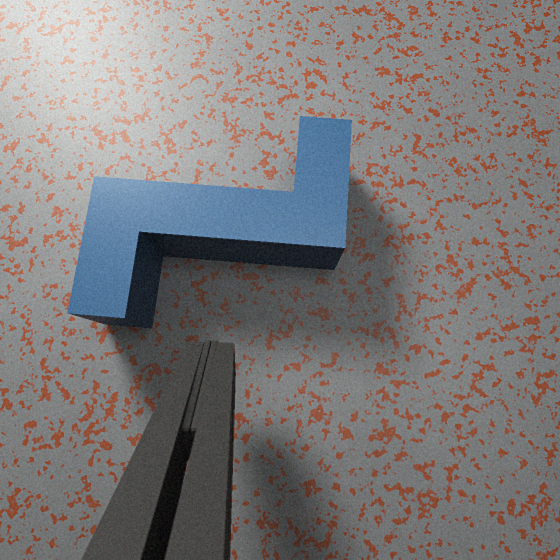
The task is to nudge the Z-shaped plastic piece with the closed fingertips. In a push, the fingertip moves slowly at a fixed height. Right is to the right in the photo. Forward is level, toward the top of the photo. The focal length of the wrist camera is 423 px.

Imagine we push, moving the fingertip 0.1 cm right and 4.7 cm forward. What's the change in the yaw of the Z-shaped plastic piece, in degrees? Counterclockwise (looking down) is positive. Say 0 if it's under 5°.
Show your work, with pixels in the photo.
The push goes from (213, 354) to (220, 208).
In the photo, it goes mostly up.
The center of mass is at (223, 226). Projected to the push's height, it's at (220, 218).
The push's line passes through the center of mass.
Pushing up, through the center of mass, slides it with almost no turn.
Answer: 0
